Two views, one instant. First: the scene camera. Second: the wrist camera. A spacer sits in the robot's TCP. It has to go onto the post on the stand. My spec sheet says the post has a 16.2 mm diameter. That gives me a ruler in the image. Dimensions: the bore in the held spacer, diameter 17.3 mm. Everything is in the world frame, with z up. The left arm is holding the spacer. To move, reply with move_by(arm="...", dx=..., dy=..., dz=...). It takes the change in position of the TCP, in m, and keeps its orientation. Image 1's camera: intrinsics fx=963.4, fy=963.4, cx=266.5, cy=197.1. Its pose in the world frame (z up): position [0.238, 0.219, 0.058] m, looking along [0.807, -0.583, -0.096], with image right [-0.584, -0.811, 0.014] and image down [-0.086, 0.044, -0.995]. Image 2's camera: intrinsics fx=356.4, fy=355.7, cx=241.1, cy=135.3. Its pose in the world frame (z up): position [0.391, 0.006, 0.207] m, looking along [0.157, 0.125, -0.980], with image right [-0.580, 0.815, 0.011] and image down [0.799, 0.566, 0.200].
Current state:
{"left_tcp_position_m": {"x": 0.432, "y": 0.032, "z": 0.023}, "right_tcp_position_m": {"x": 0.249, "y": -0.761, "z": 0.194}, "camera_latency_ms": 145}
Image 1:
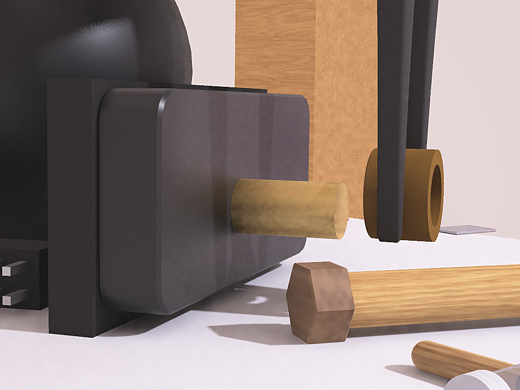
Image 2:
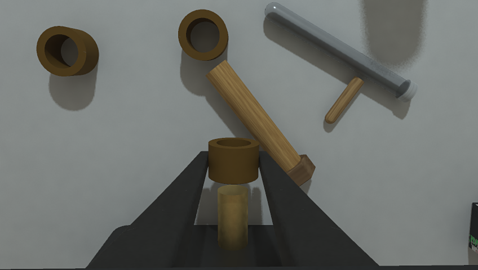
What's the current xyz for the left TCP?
{"x": 0.432, "y": 0.032, "z": 0.023}
